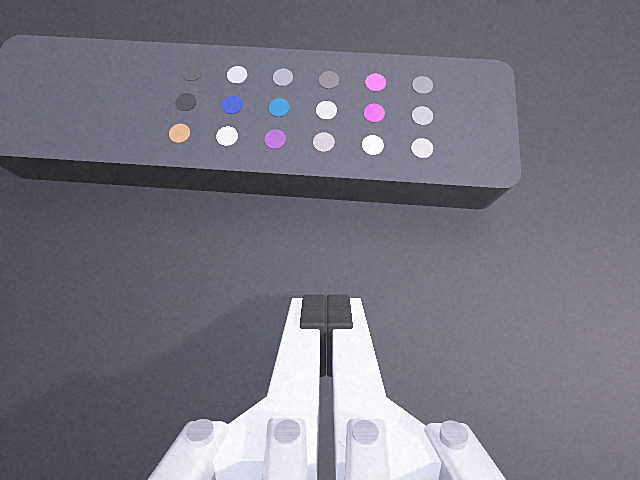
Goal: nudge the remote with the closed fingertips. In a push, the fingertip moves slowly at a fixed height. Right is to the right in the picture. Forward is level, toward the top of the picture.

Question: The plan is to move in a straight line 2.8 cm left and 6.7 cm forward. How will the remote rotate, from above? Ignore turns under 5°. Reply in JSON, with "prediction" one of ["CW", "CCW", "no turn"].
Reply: {"prediction": "no turn"}
